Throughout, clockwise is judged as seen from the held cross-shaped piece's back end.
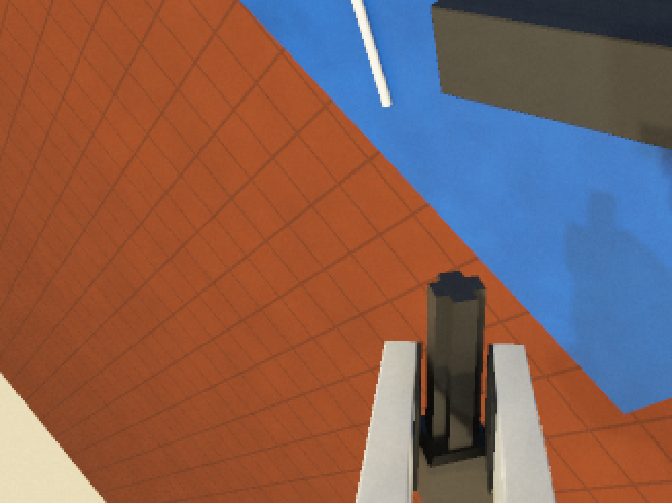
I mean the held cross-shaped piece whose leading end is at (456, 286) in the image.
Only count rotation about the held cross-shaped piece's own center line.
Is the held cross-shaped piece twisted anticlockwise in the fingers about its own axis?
No
